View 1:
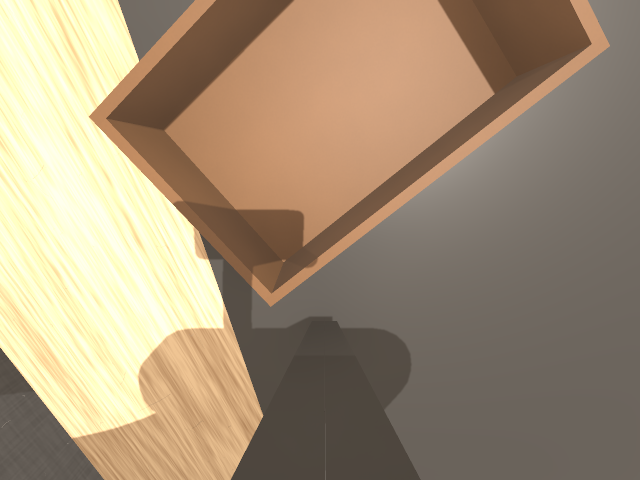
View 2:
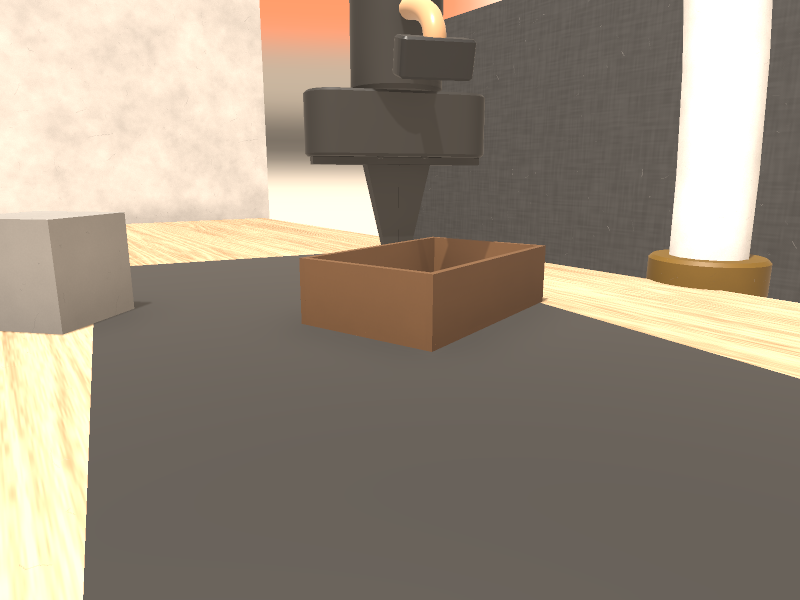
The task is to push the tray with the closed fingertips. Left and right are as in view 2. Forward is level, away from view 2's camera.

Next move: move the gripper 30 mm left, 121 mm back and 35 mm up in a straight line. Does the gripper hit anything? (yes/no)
yes
